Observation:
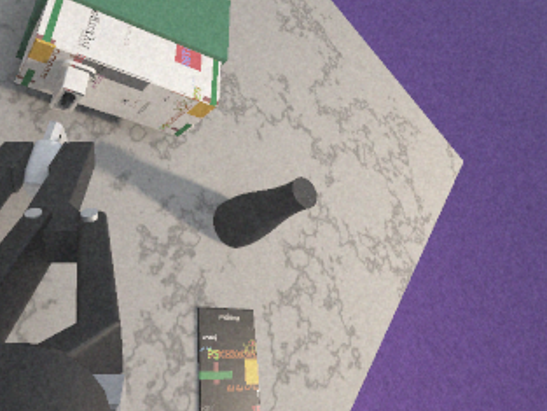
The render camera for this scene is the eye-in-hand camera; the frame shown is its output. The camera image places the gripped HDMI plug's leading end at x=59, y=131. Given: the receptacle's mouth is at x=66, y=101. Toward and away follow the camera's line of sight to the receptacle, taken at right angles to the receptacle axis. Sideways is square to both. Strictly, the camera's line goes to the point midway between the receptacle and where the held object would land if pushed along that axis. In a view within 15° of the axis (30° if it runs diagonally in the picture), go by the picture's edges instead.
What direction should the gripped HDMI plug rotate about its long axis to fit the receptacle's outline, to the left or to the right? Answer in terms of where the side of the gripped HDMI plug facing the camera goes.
right
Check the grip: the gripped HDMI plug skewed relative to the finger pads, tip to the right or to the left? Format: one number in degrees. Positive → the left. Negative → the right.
-6
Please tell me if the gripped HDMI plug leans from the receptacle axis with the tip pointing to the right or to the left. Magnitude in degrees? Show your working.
Tip at x=59, y=131
20 mm back along its center line: x=43, y=176
If it were straight, that would be at x=46, y=179
The difference has a component of 3.8 px to the left
At about 2.82 px/mm, that's 3.8 / 2.82 = 1.3 mm
Its tail end leans asin(1.3 / 20) = 4° that way, so its tip points to the right
Final answer: right, 4°
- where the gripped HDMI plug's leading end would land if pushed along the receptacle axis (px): x=66, y=106
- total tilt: 6°
